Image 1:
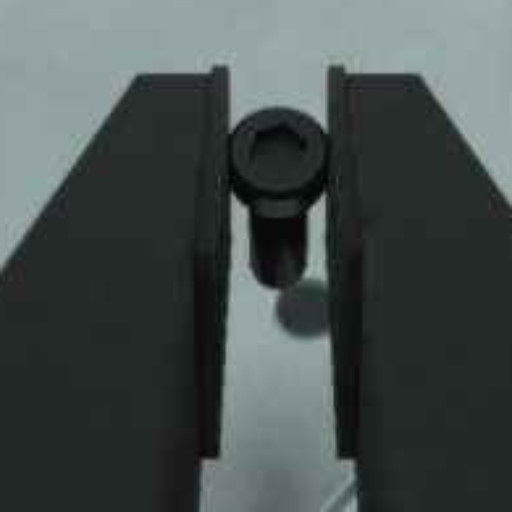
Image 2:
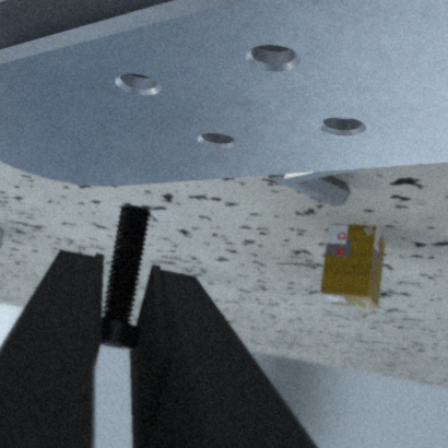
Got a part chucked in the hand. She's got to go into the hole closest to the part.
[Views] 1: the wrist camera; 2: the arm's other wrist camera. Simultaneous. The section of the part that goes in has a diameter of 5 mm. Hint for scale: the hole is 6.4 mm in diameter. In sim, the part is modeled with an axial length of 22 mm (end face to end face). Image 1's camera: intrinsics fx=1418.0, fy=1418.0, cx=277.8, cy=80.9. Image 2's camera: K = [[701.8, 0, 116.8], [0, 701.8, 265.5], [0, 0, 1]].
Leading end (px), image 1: (278, 265)
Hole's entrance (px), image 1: (306, 303)
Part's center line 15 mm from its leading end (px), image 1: (278, 189)
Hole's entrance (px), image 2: (138, 84)
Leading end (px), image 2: (135, 209)
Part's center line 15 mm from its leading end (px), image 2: (119, 302)
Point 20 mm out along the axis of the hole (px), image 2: (117, 197)
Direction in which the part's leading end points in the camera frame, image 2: [0.18, -0.97, 0.17]
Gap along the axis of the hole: 22.8 mm
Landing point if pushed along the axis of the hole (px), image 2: (159, 75)
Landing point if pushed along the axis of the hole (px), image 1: (278, 353)
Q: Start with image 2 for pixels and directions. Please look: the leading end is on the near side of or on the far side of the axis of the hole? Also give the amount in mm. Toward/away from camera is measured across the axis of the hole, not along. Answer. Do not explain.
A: 4.9 mm to the near side
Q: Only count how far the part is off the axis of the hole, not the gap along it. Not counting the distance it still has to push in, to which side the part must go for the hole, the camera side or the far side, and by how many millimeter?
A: To the far side, 4.9 mm.
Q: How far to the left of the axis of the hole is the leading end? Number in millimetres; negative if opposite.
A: -3.3
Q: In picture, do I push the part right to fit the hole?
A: No
